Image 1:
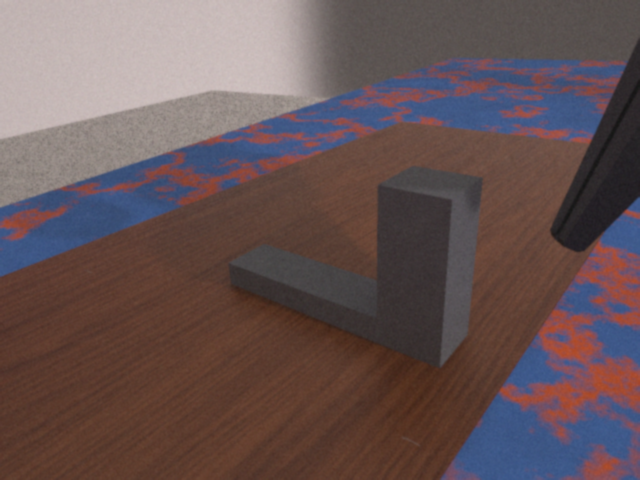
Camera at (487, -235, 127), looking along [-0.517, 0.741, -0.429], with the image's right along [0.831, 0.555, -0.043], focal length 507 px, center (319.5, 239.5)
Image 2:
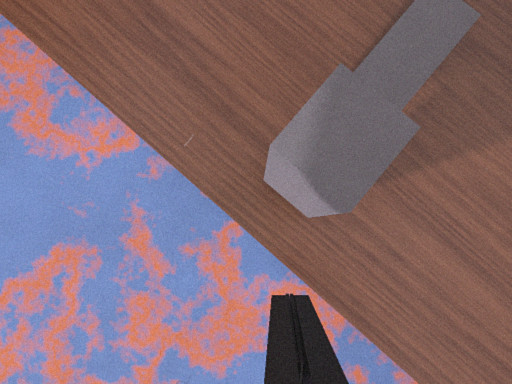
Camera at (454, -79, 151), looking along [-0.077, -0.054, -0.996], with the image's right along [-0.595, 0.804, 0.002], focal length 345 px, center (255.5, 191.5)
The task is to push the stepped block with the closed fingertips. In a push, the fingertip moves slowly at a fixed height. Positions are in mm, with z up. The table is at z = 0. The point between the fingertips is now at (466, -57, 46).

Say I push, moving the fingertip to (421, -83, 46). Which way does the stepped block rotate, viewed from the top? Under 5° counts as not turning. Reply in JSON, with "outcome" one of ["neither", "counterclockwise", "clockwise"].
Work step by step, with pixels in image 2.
The push goes from (288, 303) to (306, 132).
In image 2, it goes mostly up.
The center of mass is at (348, 126). Projected to the push's height, it's at (367, 106).
The push's line passes left of the center of mass.
Pushing up, left of the center of mass, turns it clockwise.
Answer: {"outcome": "clockwise"}

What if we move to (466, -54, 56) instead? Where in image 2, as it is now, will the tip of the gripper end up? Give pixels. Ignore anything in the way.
(303, 316)

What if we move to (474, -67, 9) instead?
(248, 282)
